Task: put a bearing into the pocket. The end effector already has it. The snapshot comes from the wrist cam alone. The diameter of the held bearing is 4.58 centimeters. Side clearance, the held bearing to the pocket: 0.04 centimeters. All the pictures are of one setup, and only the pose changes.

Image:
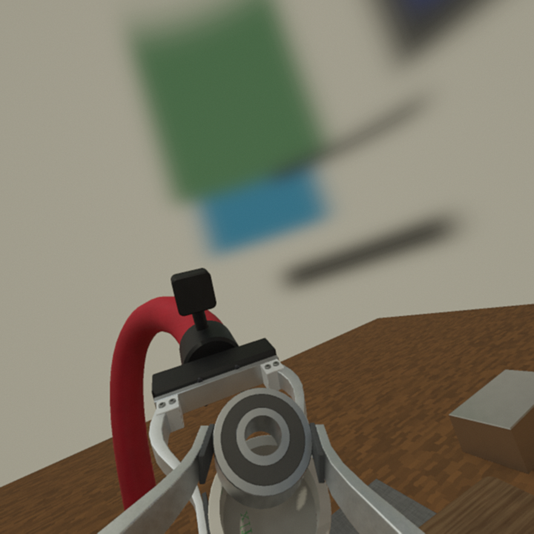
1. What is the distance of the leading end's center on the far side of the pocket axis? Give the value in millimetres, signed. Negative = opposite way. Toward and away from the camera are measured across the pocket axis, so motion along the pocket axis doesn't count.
17.3
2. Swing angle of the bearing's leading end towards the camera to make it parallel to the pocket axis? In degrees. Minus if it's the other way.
2

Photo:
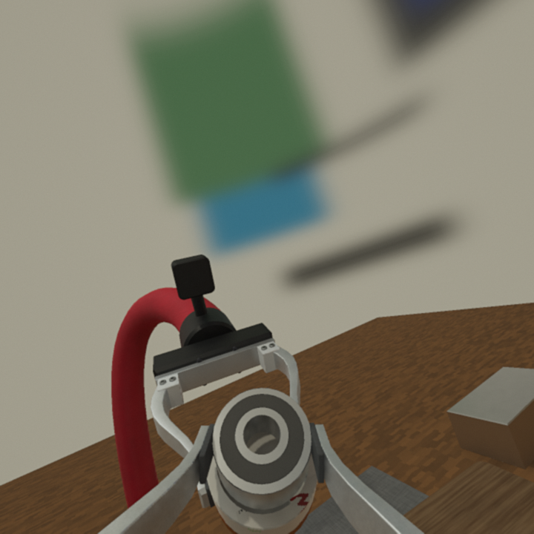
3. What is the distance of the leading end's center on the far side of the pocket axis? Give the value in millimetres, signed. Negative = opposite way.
-0.1
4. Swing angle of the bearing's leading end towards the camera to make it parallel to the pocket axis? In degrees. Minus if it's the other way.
0

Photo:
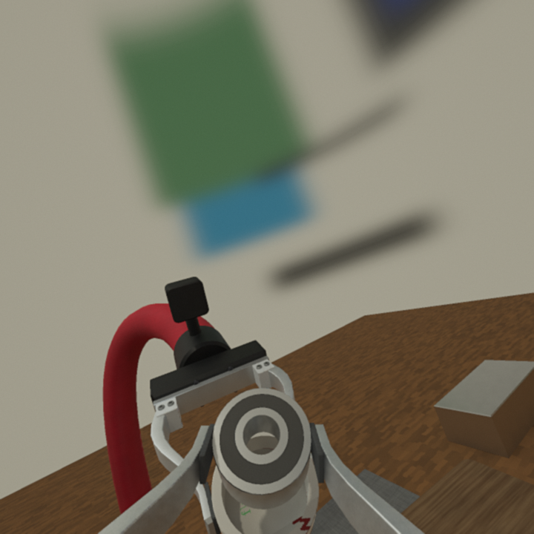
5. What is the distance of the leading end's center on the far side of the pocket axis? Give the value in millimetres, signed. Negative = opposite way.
4.8
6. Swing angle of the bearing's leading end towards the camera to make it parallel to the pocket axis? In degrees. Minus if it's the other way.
0

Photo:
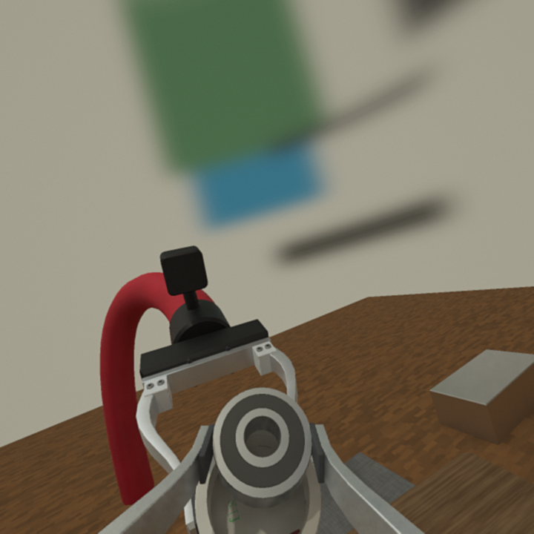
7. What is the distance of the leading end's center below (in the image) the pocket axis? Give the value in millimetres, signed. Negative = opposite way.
-16.3
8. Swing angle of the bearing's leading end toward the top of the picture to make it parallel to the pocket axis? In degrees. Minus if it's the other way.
0

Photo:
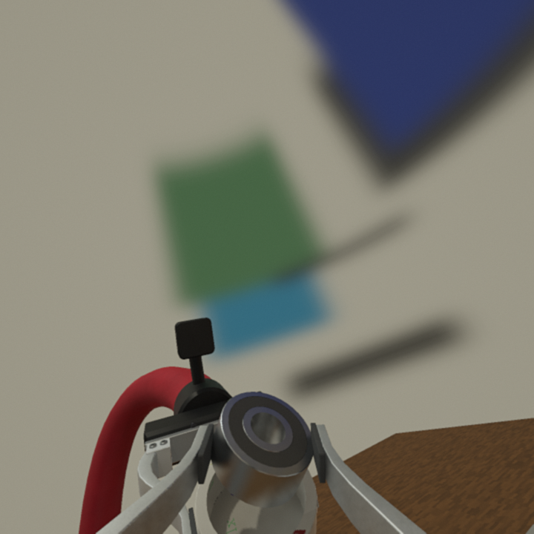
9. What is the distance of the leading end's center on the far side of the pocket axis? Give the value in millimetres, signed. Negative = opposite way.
6.4
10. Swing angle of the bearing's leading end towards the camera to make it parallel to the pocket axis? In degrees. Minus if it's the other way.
1
